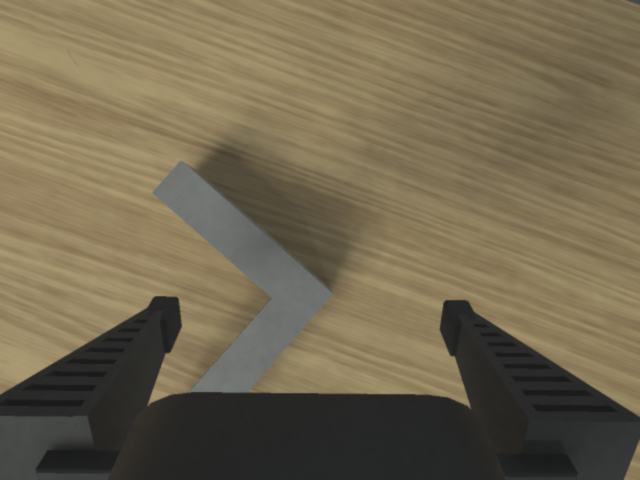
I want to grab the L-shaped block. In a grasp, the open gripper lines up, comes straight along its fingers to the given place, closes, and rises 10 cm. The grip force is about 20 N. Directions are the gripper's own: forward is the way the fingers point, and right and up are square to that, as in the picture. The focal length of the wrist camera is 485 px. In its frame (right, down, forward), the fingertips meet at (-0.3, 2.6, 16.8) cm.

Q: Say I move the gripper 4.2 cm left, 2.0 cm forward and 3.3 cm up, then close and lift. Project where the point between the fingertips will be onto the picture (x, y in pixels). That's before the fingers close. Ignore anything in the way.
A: (194, 201)

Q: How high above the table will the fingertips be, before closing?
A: 4.9 cm

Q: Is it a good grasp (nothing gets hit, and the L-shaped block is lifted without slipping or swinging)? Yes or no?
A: No
